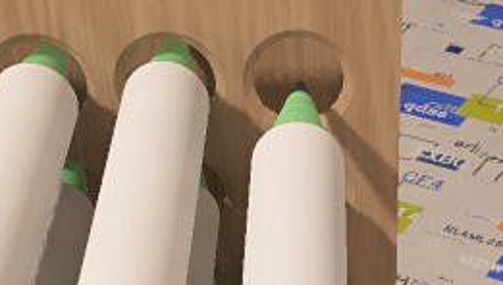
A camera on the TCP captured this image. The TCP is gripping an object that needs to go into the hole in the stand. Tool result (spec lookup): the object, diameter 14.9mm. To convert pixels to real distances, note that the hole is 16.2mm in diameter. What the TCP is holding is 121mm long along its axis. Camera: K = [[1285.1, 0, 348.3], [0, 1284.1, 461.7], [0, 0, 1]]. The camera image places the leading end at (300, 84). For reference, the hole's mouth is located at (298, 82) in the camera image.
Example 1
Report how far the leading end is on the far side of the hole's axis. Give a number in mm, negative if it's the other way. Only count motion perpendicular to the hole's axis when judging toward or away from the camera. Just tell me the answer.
-0.5
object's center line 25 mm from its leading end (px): (298, 158)
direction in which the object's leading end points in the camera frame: [-0.02, -0.69, 0.72]
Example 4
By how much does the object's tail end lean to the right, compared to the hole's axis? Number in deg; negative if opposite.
0.1
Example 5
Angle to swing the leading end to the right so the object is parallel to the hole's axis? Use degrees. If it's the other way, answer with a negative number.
0.1
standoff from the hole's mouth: 1.6 mm
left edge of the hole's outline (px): (252, 80)
